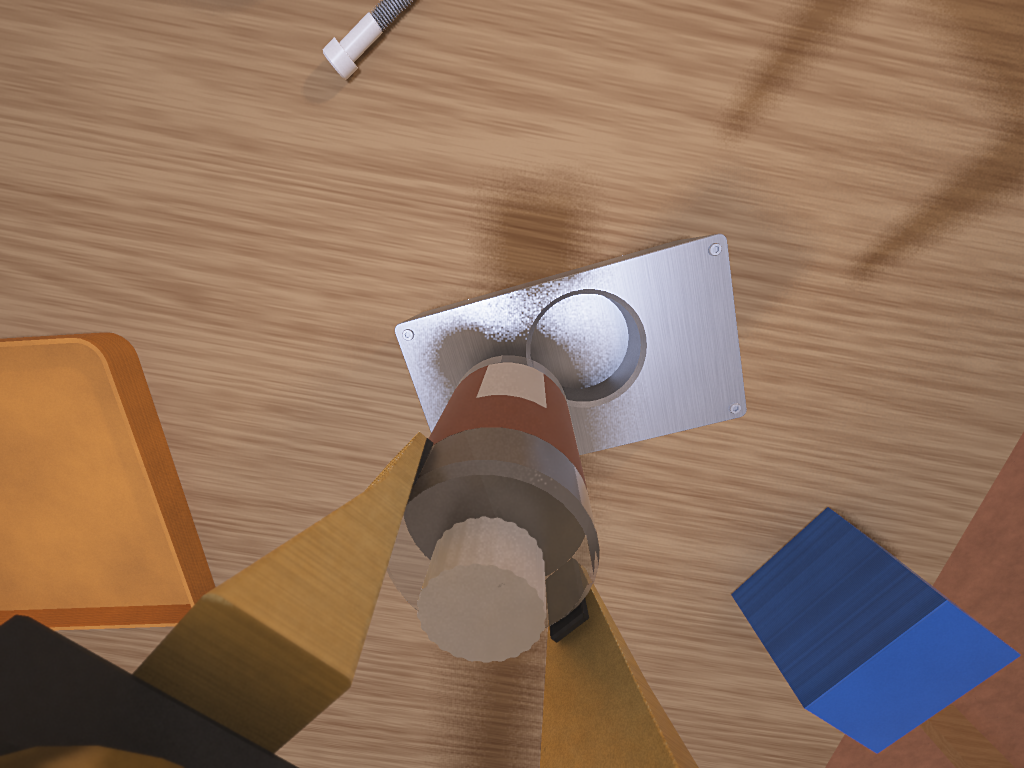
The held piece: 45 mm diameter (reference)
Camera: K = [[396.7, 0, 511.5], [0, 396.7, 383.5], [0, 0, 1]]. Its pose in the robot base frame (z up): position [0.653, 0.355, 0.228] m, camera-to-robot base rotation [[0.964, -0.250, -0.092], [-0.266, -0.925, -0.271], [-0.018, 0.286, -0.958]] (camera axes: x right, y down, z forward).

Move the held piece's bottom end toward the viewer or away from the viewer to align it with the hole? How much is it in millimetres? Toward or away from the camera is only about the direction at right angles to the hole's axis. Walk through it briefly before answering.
Leading end at x=509, y=409, hole at x=586, y=350
Gap along the axis ≈ 19.0 mm
Pushed straight in, it lands at x=510, y=394
Its miss has a component of 22.6 px away from the viewer
Scale that way ≈ 2.23 px/mm
Offset = 22.6 / 2.23 = 10.1 mm
Answer: 10.1 mm toward
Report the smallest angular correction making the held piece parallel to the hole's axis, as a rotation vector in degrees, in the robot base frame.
[-2, 2, 0]
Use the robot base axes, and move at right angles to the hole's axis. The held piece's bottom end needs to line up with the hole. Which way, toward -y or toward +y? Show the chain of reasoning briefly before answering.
Move to the right ≈ 36.1 mm, along [1.00, 0.01, 0.00]
Move away from the viewer ≈ -10.2 mm, along [0.01, -1.00, 0.00]
y: 36.1 × 0.01 + -10.2 × -1.0 = 10.6 mm
Answer: +y
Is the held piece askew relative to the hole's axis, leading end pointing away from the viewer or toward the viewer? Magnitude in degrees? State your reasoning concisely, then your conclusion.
Leading end at x=509, y=409
50 mm back along its center line: x=500, y=478
If it were straight, that would be at x=505, y=472
The difference has a component of 4.8 px away from the viewer
At about 3.3 px/mm, that's 4.8 / 3.3 = 1.5 mm
Its tail end leans asin(1.5 / 50) = 2° that way, so its leading end points toward the viewer
Answer: 2° toward
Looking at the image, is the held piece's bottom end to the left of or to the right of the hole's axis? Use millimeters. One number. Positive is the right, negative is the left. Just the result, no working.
-36.1
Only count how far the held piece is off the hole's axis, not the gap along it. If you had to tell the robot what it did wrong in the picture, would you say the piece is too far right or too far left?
I'd say it's too far left.
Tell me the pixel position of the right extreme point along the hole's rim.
x=641, y=336
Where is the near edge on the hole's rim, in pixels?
x=573, y=296
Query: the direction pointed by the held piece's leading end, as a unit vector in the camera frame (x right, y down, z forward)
[0.05, -0.32, 0.95]
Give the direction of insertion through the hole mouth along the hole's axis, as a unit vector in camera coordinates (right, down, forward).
[0.02, -0.29, 0.96]
